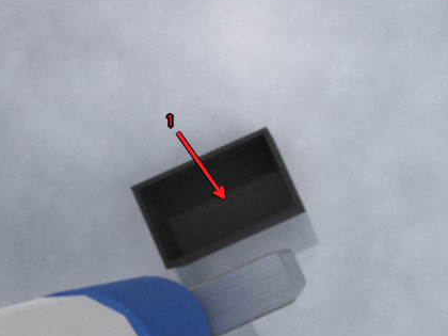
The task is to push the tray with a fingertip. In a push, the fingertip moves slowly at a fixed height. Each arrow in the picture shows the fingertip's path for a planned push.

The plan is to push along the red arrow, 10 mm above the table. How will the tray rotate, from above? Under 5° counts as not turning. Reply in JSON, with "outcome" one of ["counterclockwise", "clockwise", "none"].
{"outcome": "none"}
